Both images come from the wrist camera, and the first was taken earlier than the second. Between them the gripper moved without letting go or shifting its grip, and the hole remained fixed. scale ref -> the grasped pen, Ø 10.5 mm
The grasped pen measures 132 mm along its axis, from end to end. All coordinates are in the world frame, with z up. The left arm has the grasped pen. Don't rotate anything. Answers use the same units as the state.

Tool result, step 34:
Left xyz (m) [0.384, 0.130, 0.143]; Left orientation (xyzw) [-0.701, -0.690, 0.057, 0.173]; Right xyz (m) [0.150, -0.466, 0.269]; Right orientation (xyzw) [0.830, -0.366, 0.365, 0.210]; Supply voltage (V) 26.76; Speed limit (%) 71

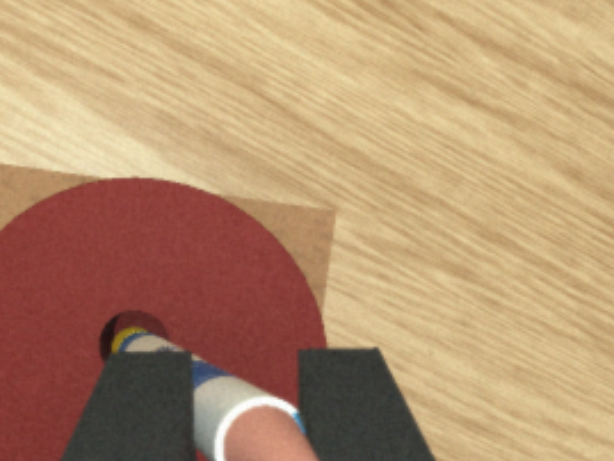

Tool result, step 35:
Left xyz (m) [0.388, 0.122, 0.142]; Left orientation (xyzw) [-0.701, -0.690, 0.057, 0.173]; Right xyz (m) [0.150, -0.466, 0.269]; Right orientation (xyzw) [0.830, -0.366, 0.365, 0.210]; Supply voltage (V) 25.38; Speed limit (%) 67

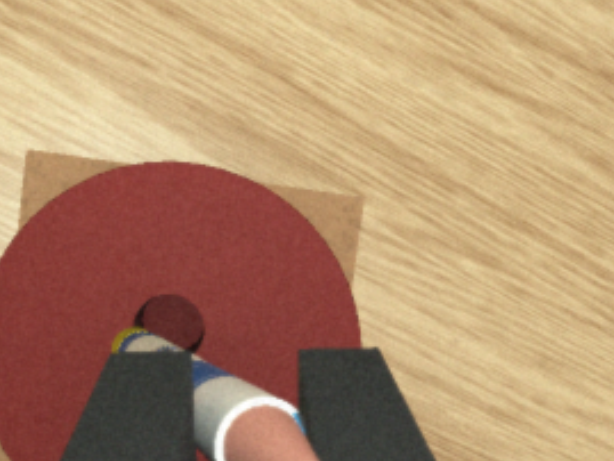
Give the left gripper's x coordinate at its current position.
0.388
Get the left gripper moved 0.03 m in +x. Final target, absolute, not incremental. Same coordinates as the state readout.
[0.418, 0.122, 0.142]
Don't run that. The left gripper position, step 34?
[0.384, 0.130, 0.143]
